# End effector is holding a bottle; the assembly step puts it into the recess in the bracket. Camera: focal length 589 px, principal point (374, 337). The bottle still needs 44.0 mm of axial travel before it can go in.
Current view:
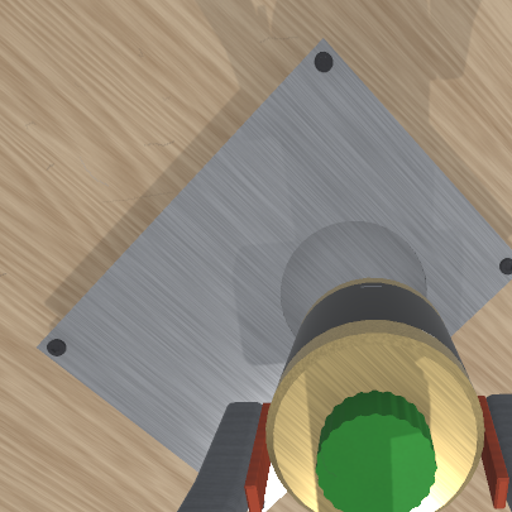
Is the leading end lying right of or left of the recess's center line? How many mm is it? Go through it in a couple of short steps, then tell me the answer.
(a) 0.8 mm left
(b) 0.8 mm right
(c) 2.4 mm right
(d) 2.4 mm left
Leading end at (372, 351), recess at (354, 295)
Gap along the axis ≈ 44.0 mm
Pushed straight in, it lands at (361, 316)
Its miss has a component of 6.2 px right
Scale that way ≈ 2.54 px/mm
Offset = 6.2 / 2.54 = 2.4 mm
Answer: c

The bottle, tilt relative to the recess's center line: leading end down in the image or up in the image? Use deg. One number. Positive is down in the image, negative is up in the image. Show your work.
Leading end at (372, 351)
50 mm back along its center line: (374, 417)
If it were straight, that would be at (394, 416)
The difference has a component of 0.4 px down in the image
At about 3.78 px/mm, that's 0.4 / 3.78 = 0.1 mm
Its back end leans asin(0.1 / 50) = 0° that way
Answer: 0

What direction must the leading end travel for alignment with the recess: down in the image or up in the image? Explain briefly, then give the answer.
Leading end at (372, 351), recess at (354, 295)
Gap along the axis ≈ 44.0 mm
Pushed straight in, it lands at (361, 316)
Its miss has a component of 21.0 px down in the image
Scale that way ≈ 2.48 px/mm
Offset = 21.0 / 2.48 = 8.5 mm
Answer: Up

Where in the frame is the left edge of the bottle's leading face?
(302, 351)

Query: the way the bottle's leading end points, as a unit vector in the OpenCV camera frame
[-0.01, -0.30, 0.95]

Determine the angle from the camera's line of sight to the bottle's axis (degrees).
19 deg

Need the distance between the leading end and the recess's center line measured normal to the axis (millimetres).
8.8 mm
